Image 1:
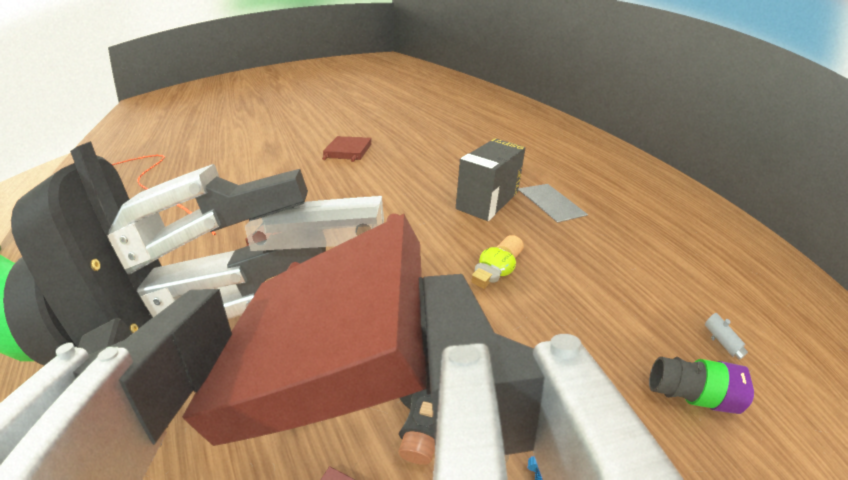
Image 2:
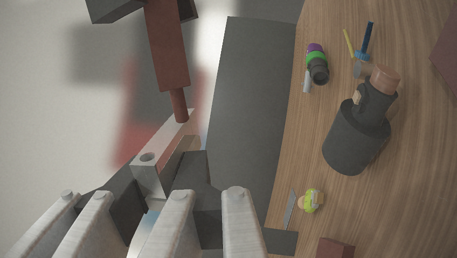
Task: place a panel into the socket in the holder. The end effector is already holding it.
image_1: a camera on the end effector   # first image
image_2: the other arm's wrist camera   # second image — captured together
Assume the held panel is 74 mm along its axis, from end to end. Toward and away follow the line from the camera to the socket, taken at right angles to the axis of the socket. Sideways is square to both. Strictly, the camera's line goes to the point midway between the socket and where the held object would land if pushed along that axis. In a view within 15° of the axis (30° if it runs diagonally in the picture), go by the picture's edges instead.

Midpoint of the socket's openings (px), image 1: (309, 234)
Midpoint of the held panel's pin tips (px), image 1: (343, 245)
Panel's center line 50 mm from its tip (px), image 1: (309, 334)
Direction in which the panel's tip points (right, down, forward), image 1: [-0.01, -0.42, 0.91]
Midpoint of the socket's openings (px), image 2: (168, 130)
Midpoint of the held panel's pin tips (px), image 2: (179, 106)
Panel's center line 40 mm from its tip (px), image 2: (163, 21)
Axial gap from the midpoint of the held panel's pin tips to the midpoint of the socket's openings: 6 mm
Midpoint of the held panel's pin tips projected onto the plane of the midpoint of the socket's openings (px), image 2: (182, 117)
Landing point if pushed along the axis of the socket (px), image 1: (345, 237)
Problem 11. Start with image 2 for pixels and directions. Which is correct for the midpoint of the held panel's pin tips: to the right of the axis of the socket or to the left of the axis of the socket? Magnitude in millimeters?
Right, 8 mm
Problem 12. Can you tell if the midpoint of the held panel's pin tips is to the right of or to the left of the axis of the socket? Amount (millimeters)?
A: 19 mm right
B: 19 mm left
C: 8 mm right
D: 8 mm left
C
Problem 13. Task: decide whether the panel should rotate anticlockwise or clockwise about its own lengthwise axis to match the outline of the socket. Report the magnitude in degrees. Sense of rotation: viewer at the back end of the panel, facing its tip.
Clockwise, 23.1°
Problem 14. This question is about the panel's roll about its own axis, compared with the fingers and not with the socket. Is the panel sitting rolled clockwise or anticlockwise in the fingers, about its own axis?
Anticlockwise
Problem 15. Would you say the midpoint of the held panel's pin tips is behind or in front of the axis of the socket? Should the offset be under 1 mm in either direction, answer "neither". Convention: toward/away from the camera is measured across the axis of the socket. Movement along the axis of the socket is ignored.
Behind
